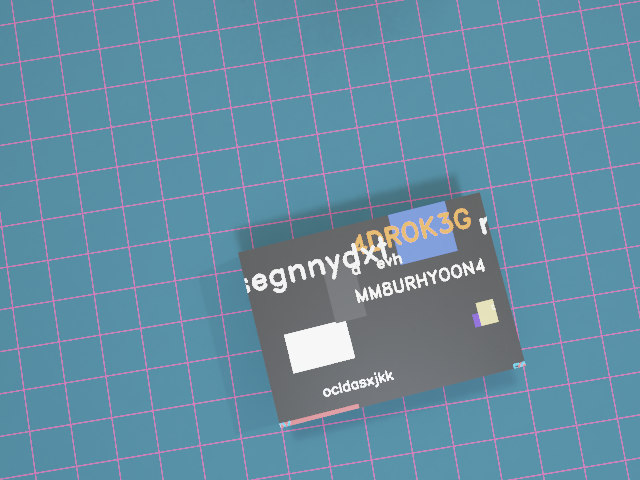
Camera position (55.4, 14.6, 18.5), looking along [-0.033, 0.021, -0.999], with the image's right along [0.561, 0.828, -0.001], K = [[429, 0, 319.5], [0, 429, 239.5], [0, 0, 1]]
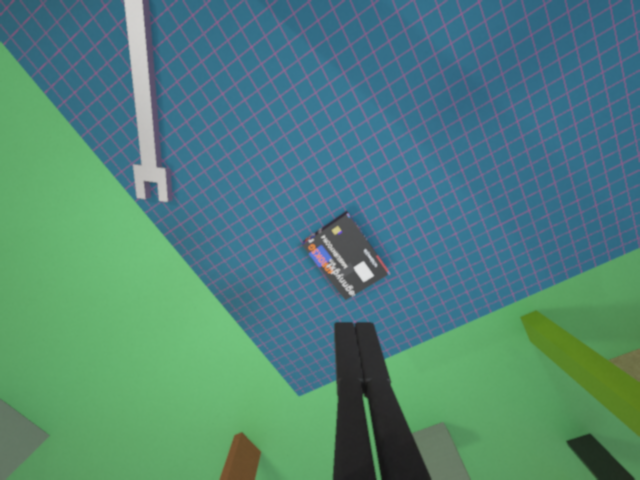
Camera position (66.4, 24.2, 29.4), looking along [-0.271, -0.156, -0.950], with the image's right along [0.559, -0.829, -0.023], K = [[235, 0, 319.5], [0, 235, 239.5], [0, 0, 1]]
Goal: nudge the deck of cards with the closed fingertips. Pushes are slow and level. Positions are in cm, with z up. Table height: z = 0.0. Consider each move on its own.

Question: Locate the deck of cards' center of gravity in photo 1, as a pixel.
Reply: (377, 306)

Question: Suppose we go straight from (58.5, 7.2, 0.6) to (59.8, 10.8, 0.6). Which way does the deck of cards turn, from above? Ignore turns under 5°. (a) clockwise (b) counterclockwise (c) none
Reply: b

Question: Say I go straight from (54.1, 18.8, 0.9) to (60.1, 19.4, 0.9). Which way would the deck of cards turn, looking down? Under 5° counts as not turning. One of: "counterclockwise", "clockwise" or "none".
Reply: clockwise

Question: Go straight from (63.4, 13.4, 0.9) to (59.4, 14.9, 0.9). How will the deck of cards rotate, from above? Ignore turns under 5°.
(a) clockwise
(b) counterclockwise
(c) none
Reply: c

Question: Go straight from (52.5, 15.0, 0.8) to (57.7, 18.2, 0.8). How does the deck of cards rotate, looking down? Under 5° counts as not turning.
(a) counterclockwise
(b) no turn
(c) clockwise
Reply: c

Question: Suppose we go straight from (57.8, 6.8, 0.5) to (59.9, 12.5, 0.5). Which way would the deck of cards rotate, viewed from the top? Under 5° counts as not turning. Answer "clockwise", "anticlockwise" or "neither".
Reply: anticlockwise

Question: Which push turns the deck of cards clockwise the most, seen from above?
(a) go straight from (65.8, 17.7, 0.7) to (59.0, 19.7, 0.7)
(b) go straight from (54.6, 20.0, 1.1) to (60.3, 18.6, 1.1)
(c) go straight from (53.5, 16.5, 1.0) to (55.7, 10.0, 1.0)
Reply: (b)
